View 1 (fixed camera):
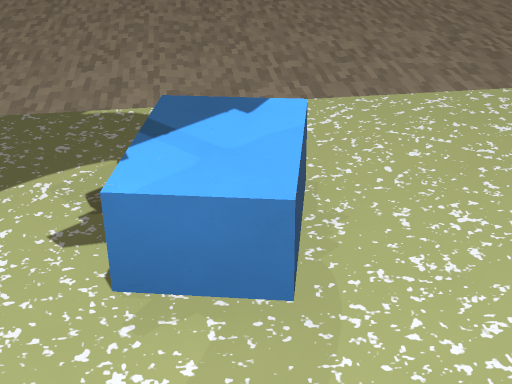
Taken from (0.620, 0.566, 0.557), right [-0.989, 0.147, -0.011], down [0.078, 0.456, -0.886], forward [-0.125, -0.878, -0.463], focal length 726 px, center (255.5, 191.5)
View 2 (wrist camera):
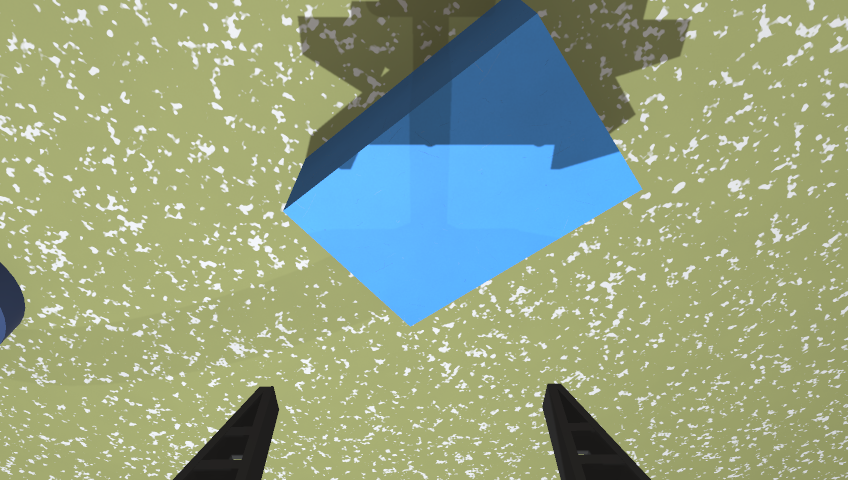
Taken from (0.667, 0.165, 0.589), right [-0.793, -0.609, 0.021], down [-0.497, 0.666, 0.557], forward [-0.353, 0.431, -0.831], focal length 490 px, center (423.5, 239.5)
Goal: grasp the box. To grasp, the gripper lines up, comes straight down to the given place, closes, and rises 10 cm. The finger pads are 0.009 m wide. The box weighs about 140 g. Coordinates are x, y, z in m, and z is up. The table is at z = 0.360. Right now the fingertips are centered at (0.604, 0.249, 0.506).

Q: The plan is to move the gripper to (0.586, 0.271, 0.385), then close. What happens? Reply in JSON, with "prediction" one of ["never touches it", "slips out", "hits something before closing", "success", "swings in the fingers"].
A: {"prediction": "hits something before closing"}

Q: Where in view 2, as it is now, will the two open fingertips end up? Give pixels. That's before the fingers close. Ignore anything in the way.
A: (343, 235) and (484, 235)
